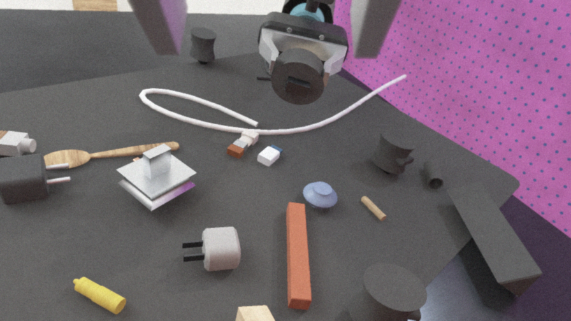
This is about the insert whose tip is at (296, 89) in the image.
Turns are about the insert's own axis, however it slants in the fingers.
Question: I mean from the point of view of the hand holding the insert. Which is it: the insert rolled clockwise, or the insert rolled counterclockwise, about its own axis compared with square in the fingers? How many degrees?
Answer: counterclockwise, 5.6°
